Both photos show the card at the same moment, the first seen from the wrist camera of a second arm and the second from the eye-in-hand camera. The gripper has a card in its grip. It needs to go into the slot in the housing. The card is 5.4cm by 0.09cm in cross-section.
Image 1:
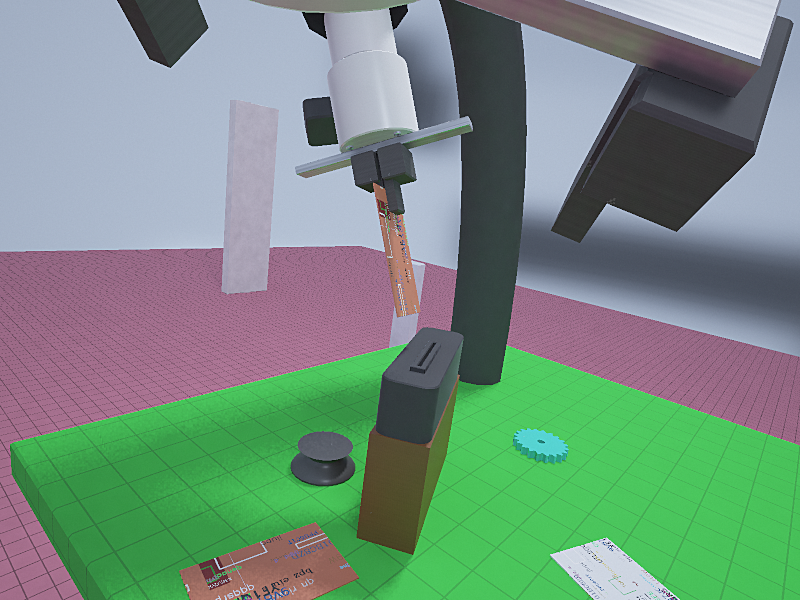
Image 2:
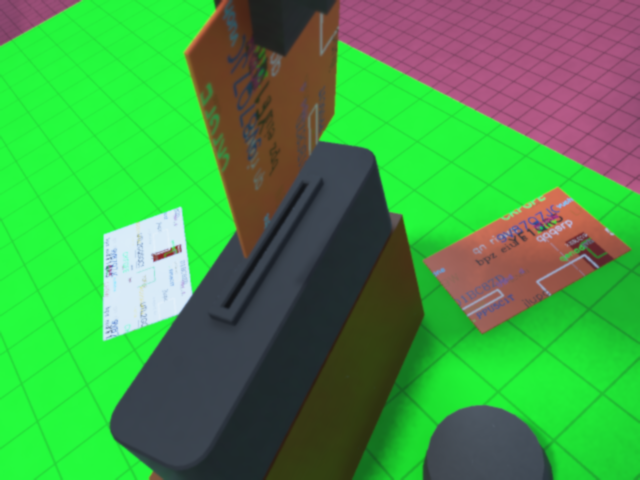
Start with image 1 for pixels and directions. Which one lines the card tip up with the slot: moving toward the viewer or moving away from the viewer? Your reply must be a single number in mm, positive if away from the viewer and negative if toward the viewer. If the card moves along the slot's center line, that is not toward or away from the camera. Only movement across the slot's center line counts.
2
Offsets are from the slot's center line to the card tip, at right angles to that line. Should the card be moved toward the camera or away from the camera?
away from the camera
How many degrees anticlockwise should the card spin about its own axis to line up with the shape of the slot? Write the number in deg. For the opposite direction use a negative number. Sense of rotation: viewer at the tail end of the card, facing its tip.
3
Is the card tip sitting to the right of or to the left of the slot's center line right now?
Left
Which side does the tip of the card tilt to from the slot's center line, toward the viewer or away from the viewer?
Toward
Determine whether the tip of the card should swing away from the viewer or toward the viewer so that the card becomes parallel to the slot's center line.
Away
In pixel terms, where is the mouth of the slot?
(427, 352)
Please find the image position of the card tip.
(409, 314)
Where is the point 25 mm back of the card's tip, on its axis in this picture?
(403, 278)
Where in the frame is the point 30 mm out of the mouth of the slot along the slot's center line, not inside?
(433, 311)
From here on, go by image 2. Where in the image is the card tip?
(291, 182)
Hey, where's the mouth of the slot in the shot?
(268, 240)
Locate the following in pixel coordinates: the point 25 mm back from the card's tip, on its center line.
(288, 136)
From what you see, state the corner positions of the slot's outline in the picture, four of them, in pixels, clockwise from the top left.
(302, 181), (308, 182), (228, 307), (222, 305)
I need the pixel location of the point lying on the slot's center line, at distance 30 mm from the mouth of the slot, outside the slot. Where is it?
(237, 176)
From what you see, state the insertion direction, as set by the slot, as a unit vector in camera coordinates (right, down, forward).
[0.24, 0.63, 0.74]
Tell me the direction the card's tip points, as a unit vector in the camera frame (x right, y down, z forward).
[0.00, 0.39, 0.92]
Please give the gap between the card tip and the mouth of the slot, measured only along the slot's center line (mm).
26
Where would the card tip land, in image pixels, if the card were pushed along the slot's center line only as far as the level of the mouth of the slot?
(314, 238)
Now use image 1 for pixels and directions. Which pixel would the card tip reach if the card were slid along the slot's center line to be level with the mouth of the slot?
(404, 350)
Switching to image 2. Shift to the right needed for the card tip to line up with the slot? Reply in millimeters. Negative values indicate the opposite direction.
-14
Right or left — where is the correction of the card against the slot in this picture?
Left
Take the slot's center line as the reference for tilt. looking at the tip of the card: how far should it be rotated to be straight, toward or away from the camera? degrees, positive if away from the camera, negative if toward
-22°
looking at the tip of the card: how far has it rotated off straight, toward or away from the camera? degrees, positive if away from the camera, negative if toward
+22°
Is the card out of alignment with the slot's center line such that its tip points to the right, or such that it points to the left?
Left
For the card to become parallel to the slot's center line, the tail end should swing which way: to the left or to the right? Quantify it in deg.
7° left
